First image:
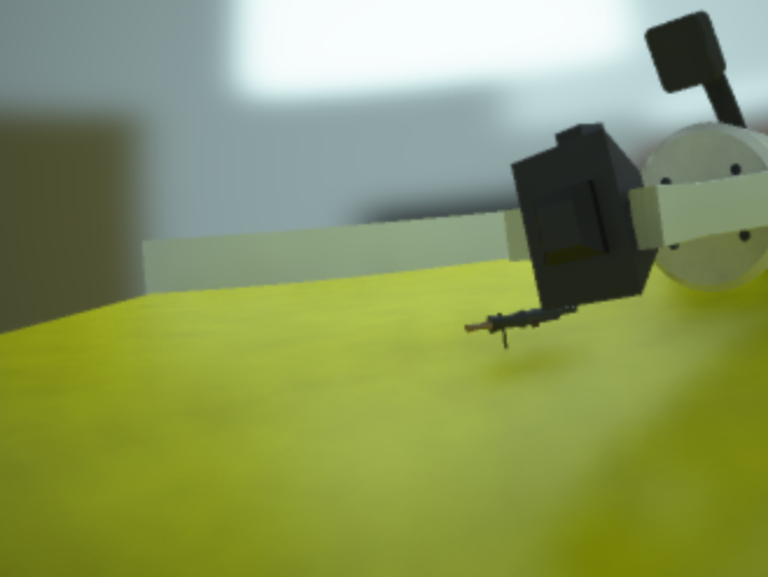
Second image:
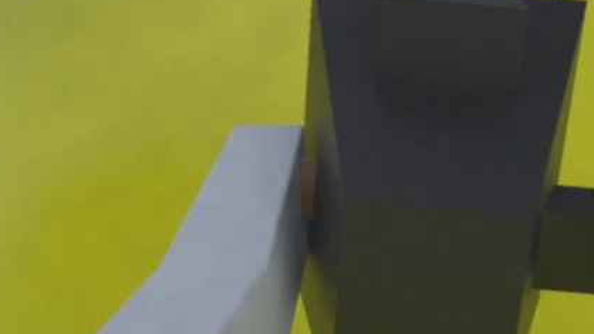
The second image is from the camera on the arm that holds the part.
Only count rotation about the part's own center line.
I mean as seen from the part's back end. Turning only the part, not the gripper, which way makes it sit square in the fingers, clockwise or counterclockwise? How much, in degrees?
counterclockwise, 6°
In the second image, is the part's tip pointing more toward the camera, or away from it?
away
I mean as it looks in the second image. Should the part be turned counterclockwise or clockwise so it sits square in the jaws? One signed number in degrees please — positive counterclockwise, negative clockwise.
6
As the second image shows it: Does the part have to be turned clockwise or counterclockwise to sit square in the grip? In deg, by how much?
counterclockwise, 6°
